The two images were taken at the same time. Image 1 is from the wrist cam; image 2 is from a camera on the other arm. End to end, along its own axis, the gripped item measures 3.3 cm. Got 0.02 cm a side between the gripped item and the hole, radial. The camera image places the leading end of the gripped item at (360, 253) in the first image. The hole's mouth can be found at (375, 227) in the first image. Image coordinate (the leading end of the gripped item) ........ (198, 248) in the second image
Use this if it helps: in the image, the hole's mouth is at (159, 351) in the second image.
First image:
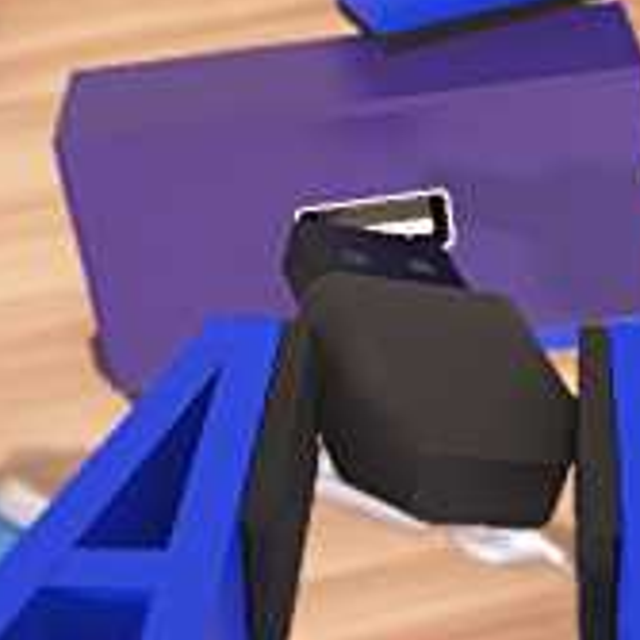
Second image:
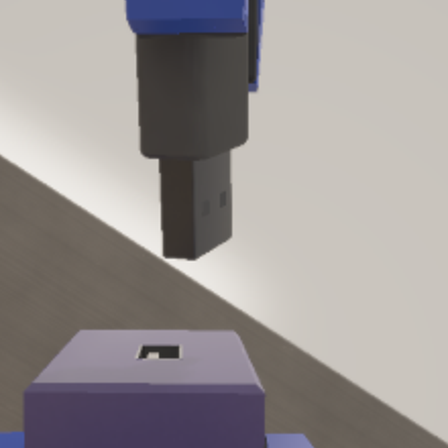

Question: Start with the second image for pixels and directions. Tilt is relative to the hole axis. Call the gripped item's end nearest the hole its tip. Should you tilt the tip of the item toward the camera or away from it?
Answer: toward
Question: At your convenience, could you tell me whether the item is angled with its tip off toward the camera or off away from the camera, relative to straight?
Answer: Away
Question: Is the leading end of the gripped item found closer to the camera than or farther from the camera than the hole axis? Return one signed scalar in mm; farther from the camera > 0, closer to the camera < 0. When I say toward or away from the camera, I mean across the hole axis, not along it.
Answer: 1.0
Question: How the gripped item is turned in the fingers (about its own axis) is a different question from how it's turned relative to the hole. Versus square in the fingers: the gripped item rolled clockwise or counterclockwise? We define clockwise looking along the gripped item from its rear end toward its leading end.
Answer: clockwise
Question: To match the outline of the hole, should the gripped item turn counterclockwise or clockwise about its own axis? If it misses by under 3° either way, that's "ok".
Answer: counterclockwise
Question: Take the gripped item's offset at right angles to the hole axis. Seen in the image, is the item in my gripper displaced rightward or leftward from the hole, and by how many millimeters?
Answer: Rightward, 4.7 mm
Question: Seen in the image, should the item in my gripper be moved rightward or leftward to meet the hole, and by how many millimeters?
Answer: Leftward, 4.7 mm
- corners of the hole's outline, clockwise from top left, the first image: (297, 212), (444, 192), (451, 243), (306, 263)
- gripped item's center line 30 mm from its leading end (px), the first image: (476, 469)
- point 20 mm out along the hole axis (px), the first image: (385, 350)
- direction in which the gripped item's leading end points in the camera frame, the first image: [-0.34, -0.47, 0.82]
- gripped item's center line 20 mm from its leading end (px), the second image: (194, 79)
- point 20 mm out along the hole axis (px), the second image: (160, 188)
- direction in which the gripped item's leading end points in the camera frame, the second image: [0.01, 0.93, 0.38]
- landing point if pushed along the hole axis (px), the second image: (197, 351)
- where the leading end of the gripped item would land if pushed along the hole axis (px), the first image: (355, 180)
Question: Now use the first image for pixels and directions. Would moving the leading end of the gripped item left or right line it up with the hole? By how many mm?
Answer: right, 1.3 mm
